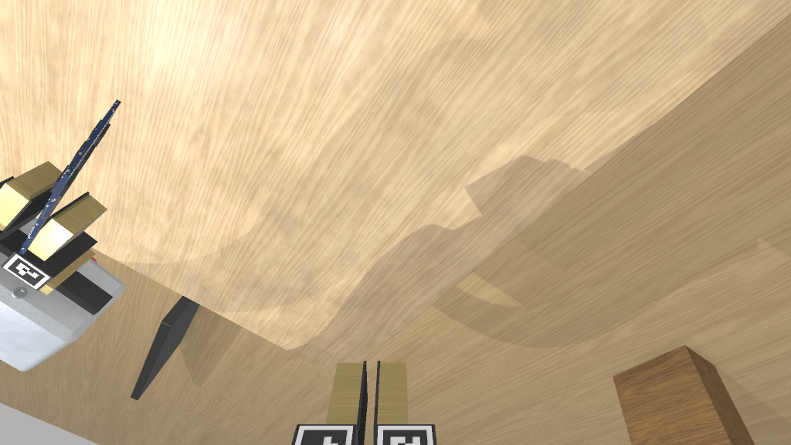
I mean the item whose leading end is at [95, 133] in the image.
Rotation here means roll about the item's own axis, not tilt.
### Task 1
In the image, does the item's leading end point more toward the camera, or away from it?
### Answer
toward
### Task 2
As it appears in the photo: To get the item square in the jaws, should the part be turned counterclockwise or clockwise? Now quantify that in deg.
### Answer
18.4 degrees clockwise
